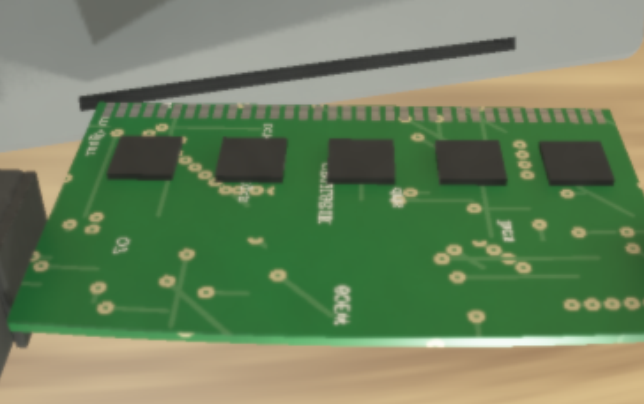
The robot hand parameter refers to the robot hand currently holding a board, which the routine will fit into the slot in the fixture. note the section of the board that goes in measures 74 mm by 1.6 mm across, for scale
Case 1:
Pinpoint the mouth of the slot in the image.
[312, 70]
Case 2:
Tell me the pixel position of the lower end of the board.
[354, 109]
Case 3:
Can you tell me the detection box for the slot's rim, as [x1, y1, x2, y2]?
[83, 37, 512, 110]
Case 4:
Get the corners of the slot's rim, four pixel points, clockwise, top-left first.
[83, 95], [512, 37], [511, 50], [85, 110]
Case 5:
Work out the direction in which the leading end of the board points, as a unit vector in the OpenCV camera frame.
[0.01, -0.54, 0.84]
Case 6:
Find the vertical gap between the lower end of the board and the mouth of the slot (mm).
19.3 mm
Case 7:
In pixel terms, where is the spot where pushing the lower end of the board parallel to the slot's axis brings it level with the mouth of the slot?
[312, 71]
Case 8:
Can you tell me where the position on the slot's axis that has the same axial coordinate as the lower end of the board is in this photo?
[354, 108]
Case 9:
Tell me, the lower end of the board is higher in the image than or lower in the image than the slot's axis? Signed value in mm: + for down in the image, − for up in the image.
0.1
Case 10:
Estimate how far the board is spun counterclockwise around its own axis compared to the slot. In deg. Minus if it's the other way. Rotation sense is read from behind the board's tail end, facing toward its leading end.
0
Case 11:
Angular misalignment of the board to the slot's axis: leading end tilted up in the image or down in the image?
up
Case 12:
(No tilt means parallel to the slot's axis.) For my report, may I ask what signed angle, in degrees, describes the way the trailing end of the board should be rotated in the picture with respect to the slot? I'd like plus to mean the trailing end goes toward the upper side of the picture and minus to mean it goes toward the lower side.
+13°
